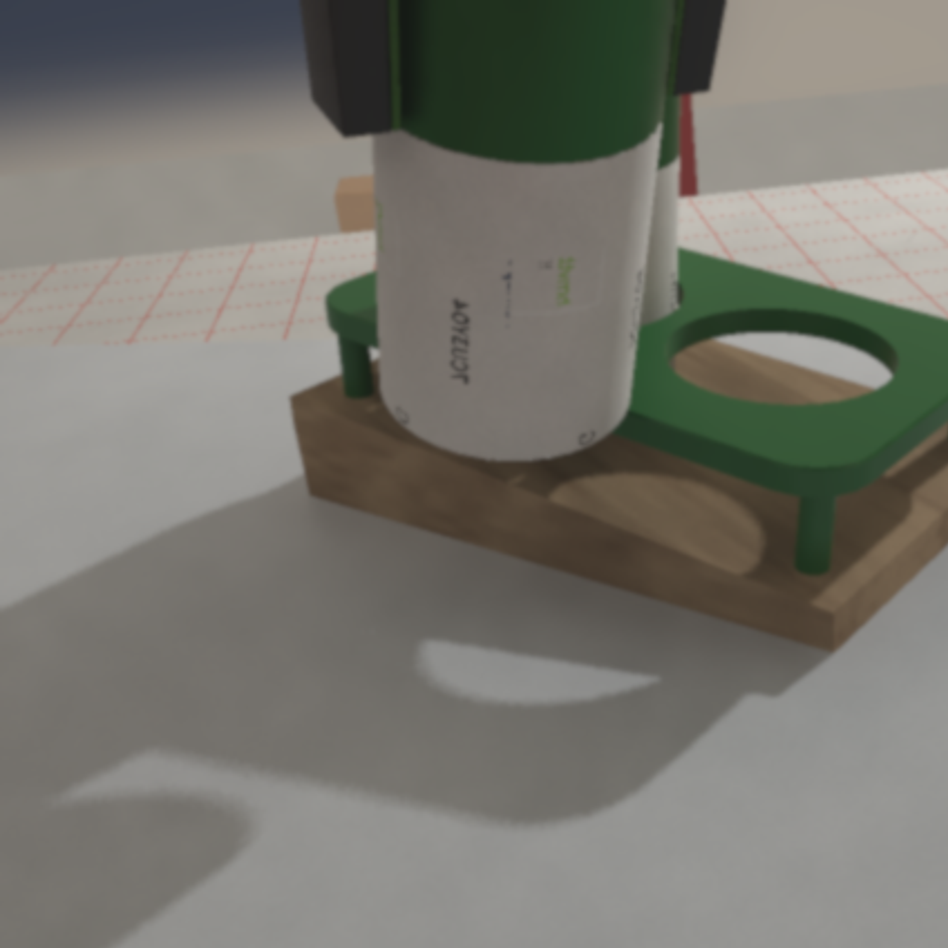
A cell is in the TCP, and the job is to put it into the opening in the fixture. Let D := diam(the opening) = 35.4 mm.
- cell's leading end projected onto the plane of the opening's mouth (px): (508, 414)
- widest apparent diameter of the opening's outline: 235 px
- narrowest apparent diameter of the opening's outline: 94 px
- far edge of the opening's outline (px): (772, 308)
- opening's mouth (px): (781, 352)
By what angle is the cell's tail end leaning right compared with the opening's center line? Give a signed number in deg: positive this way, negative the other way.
6
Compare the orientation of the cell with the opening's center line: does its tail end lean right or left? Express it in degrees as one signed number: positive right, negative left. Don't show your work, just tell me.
6
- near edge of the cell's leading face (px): (493, 461)
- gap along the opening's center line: 4.2 mm
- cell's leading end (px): (506, 385)
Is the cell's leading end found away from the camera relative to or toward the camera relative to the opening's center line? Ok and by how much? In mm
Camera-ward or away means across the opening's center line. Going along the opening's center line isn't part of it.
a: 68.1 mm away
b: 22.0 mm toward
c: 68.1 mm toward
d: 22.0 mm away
b
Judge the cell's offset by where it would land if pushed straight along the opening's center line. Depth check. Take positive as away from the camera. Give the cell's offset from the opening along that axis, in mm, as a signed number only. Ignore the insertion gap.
-22.0
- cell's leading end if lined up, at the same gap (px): (782, 326)
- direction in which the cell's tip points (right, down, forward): [-0.14, 0.75, 0.65]
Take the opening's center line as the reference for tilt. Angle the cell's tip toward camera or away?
toward
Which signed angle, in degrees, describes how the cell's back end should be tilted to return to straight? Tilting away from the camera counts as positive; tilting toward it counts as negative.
+10°
